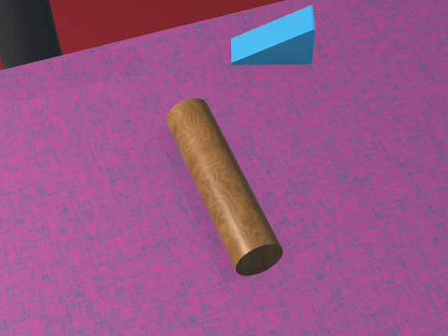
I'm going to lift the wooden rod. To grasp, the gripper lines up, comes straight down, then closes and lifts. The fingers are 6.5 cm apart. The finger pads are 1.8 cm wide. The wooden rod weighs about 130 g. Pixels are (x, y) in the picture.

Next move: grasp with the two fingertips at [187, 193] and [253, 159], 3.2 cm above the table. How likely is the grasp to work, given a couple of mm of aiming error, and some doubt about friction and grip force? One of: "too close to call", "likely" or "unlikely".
unlikely
